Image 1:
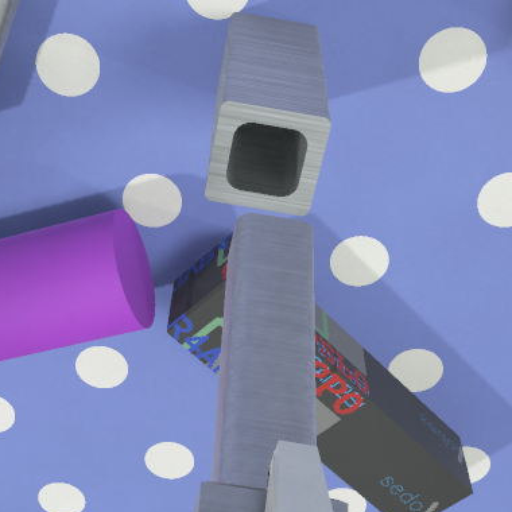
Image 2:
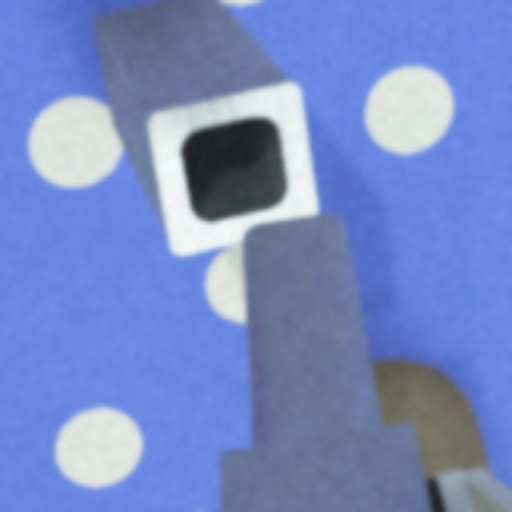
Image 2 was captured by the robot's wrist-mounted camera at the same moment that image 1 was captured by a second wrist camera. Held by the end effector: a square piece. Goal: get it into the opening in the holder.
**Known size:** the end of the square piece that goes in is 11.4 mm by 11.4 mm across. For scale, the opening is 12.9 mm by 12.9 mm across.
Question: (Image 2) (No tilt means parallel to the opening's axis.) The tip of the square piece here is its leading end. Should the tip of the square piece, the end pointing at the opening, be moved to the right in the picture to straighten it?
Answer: No

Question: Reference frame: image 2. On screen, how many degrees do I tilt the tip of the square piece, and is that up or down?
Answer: 2°, down
